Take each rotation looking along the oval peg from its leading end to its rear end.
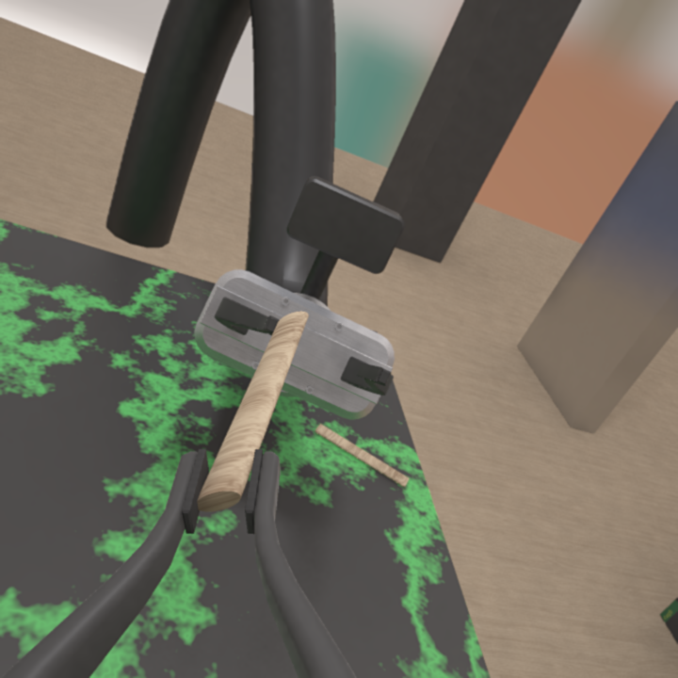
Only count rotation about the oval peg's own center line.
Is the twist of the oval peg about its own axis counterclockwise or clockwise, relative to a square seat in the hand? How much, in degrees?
27° clockwise
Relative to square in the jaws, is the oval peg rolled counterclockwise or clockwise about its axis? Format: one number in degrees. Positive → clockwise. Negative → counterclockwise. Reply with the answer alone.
27
